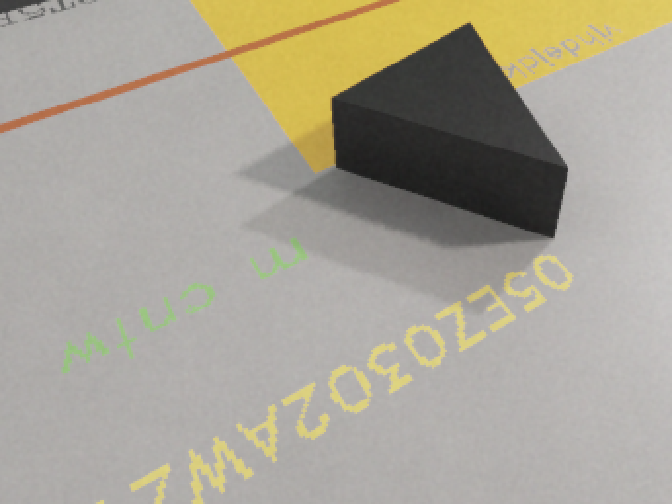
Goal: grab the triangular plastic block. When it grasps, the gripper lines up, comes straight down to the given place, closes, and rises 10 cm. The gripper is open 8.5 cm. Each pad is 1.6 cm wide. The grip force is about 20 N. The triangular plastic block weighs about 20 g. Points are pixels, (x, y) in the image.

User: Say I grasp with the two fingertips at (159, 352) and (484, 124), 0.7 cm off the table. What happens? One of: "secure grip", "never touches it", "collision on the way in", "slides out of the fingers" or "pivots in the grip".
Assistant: collision on the way in
